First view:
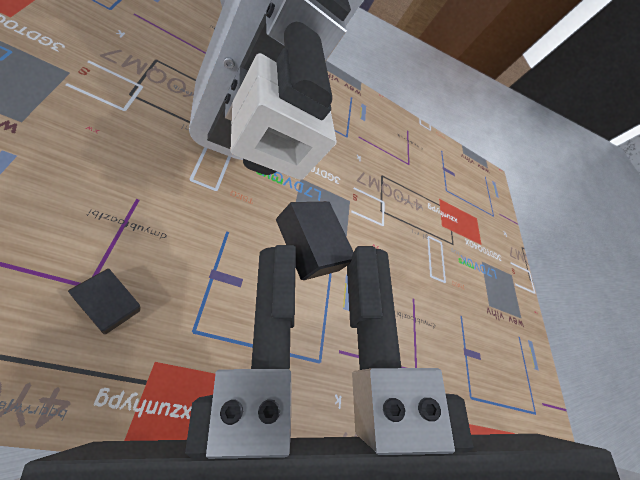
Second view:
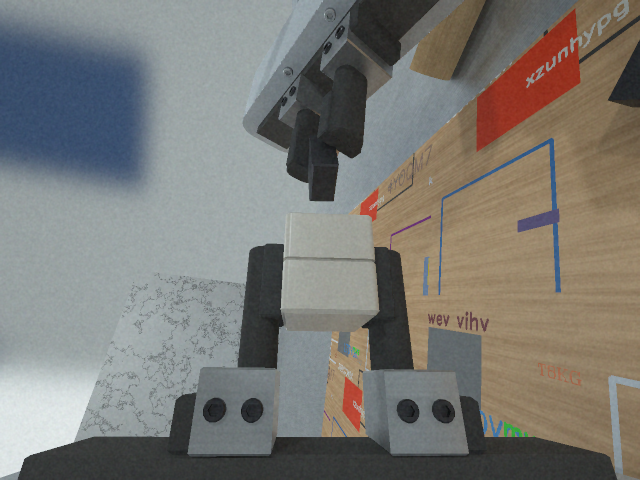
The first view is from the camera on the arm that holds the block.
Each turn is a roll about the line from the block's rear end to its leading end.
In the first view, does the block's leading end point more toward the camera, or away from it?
Away
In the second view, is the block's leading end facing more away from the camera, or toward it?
Toward
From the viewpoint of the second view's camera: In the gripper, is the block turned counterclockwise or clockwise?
Counterclockwise
